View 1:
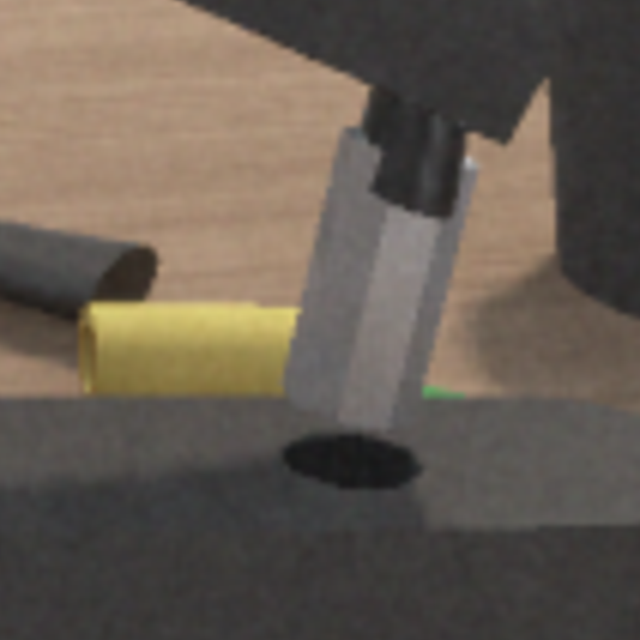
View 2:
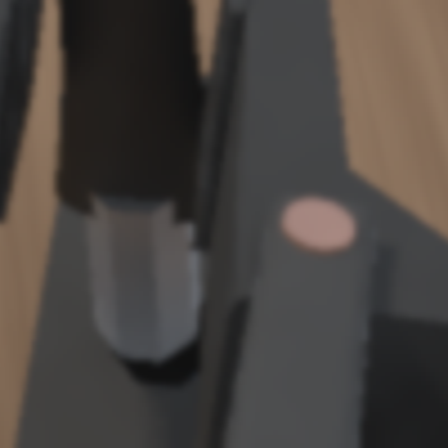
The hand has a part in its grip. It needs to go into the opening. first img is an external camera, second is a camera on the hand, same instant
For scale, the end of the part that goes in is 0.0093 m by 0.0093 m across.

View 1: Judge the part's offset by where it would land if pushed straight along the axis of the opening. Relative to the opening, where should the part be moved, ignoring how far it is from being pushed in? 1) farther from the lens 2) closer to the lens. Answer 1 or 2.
2

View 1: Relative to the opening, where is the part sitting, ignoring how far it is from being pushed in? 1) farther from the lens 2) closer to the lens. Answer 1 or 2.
1

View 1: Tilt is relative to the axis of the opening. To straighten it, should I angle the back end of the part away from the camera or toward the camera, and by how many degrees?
Toward the camera, 7.6 degrees

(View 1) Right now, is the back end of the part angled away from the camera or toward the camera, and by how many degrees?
Away from the camera, 7.6 degrees

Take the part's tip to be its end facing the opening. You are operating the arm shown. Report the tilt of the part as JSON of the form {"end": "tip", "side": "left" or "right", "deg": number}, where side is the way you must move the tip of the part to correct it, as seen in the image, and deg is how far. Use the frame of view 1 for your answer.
{"end": "tip", "side": "right", "deg": 8.8}

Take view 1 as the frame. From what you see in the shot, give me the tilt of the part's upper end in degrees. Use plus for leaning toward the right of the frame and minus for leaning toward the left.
8.8°

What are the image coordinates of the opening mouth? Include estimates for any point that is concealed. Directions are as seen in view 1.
(352, 460)

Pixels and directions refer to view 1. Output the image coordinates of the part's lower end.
(346, 408)

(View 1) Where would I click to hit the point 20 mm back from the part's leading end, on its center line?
(412, 137)

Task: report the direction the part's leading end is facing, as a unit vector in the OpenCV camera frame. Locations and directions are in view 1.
[-0.28, 0.88, 0.39]

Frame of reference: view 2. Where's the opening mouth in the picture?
(164, 332)

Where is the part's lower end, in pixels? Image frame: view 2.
(149, 316)

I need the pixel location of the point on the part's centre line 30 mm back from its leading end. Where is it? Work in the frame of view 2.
(131, 81)

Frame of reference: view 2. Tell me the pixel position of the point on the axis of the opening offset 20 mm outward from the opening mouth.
(167, 221)

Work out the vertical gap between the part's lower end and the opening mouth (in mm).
3.4 mm

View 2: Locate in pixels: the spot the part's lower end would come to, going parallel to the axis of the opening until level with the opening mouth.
(148, 334)

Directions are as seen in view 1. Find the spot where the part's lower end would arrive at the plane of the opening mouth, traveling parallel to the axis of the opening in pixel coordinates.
(343, 452)
